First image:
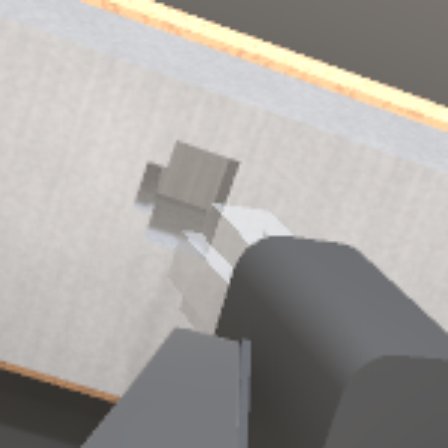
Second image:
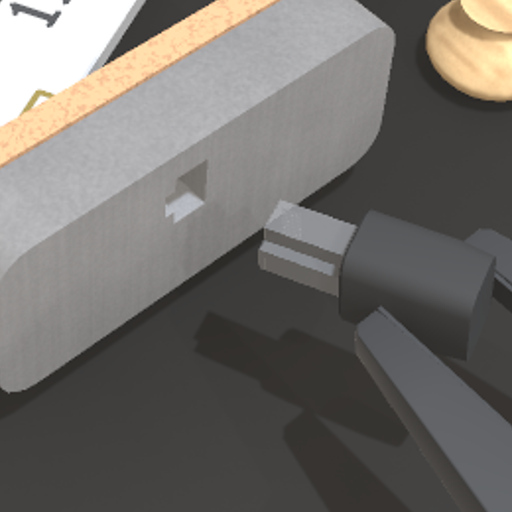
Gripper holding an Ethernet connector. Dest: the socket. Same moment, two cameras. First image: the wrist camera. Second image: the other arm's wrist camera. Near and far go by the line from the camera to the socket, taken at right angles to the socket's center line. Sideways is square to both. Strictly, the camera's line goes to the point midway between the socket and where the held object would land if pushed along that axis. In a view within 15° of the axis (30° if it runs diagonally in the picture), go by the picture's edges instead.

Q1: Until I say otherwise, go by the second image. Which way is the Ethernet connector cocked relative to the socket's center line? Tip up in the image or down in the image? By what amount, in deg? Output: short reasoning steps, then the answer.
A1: Tip at [271, 234]
30 mm back along its center line: [438, 293]
If it were straight, that would be at [397, 352]
The difference has a component of 71.3 px up in the image
At about 6.17 px/mm, that's 71.3 / 6.17 = 11.6 mm
Its back end leans asin(11.6 / 30) = 23° that way, so its tip points down in the image
Answer: 23 deg down
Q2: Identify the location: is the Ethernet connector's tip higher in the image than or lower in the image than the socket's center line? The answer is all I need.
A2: higher
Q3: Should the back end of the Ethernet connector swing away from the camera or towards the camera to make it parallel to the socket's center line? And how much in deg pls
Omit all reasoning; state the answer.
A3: 7 deg towards
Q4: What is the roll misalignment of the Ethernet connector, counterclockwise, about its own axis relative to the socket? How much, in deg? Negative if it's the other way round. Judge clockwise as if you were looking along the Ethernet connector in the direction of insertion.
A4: 2
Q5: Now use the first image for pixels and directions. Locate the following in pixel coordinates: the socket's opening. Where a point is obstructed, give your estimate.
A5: [191, 201]
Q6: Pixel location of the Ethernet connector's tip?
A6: [223, 258]
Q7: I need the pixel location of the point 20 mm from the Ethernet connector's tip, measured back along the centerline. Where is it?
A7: [305, 350]
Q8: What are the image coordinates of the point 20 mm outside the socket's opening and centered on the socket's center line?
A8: [180, 274]
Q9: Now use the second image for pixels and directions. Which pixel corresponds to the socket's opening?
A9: [190, 191]
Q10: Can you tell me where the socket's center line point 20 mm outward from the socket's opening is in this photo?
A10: [267, 264]
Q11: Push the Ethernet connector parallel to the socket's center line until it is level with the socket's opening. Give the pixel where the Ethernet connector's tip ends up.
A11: [207, 174]
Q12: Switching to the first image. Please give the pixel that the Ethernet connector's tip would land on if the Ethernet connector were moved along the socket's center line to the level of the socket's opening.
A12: [228, 198]
